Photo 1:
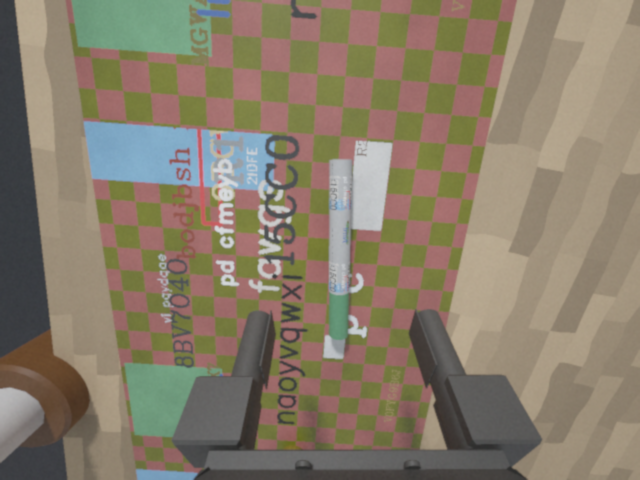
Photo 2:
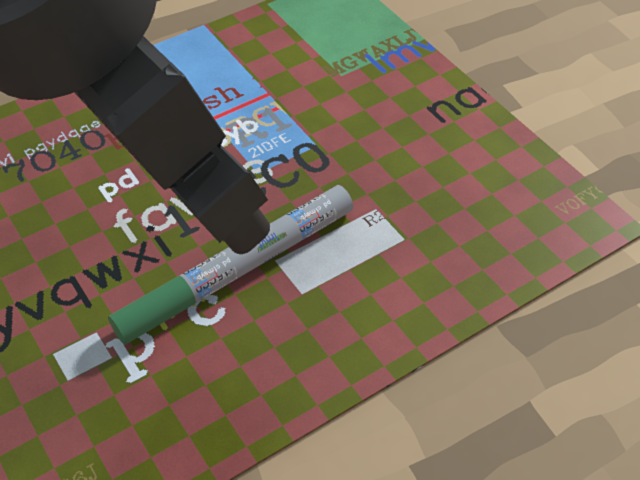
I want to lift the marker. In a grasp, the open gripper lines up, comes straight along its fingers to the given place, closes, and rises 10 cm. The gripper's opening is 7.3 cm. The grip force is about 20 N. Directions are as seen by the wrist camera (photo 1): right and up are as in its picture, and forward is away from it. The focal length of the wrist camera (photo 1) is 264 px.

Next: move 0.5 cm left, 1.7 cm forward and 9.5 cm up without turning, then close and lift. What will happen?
The fingers miss it, and close on air.
